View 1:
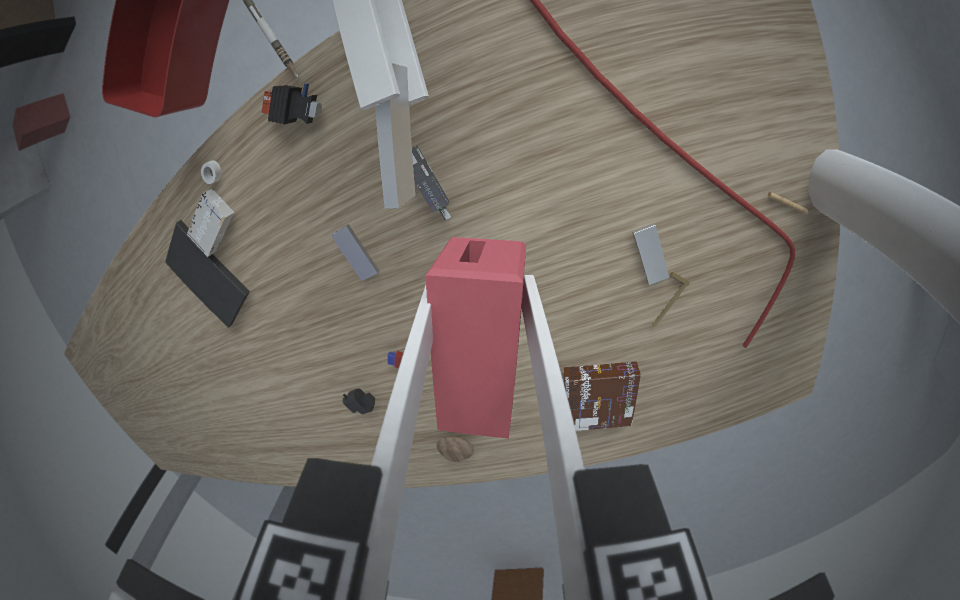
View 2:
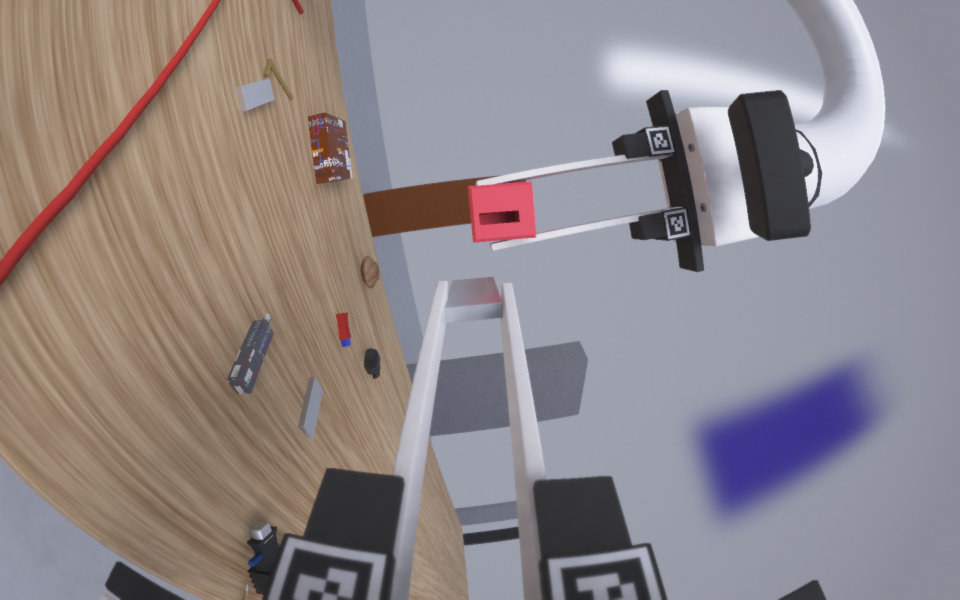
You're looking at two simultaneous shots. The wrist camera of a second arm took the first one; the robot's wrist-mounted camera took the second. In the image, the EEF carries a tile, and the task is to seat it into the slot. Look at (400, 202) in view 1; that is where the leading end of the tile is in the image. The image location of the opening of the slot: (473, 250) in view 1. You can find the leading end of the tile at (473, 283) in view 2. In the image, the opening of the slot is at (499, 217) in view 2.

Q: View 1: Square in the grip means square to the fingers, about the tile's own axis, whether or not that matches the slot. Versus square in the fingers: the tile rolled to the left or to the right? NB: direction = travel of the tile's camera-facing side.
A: right

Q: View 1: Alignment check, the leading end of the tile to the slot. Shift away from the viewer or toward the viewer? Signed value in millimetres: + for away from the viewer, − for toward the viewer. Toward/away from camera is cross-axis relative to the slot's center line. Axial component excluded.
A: -22.8

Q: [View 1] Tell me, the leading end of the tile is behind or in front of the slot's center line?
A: behind

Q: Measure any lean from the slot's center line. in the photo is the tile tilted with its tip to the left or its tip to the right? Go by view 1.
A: right

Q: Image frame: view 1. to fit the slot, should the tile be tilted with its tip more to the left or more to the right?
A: left

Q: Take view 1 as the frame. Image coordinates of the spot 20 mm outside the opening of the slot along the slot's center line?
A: (473, 191)

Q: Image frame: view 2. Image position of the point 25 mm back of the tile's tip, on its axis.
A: (473, 295)

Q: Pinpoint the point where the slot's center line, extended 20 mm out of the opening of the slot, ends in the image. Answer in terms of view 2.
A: (502, 216)

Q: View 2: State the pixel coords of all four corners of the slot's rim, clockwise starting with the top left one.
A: (478, 213), (518, 210), (519, 222), (479, 225)

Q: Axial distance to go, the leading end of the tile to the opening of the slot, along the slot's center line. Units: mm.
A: 12.0 mm

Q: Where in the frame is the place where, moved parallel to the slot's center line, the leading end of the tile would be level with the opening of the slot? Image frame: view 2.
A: (473, 280)

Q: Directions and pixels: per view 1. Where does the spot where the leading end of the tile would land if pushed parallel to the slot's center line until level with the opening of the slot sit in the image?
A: (402, 232)
